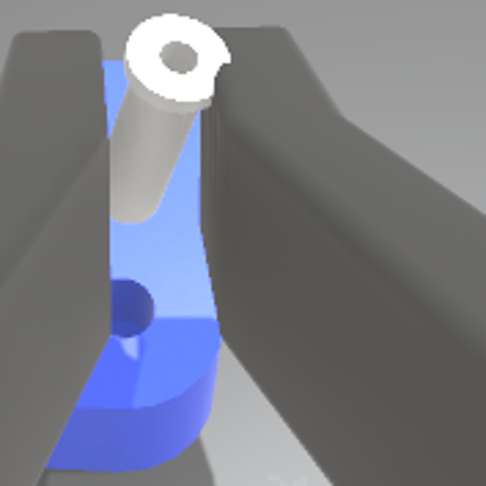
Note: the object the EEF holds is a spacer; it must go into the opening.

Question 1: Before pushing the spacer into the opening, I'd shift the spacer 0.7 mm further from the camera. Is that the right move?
No. Swing the spacer's top 10.7 degrees to the left, pivoting on its tip. Then make that move, and push it straight in.
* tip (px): (126, 193)
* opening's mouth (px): (121, 308)
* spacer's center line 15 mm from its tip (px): (158, 109)
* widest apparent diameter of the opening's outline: 67 px
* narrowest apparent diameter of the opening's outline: 60 px
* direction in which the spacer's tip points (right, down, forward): [-0.15, 0.61, 0.78]
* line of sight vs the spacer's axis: 34.1 degrees
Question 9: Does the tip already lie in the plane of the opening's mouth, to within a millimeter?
no
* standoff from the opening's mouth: 26.1 mm
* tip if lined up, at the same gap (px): (125, 187)
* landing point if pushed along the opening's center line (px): (122, 313)
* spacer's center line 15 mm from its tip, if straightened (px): (128, 110)
